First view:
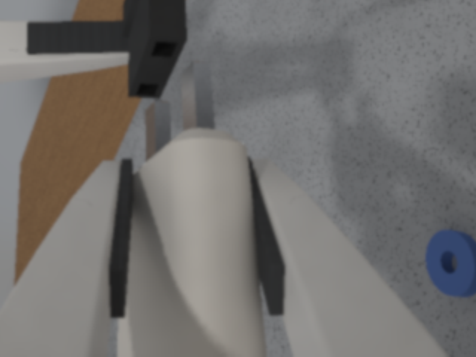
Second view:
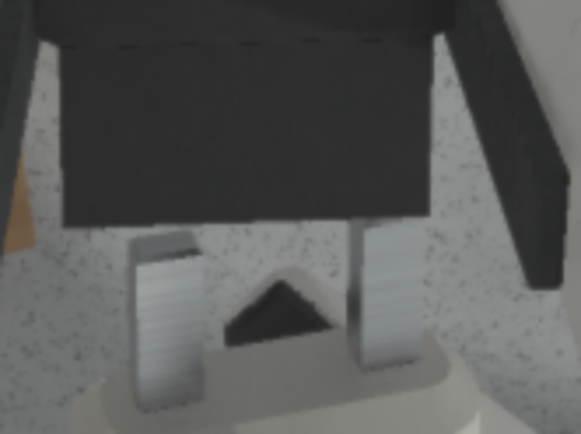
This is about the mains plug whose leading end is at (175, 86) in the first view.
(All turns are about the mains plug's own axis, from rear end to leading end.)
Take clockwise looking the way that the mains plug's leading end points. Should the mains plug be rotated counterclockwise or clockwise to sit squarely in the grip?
Counterclockwise
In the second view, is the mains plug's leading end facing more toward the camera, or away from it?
Toward
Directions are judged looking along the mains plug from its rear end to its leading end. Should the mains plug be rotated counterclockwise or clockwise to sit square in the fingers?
Counterclockwise
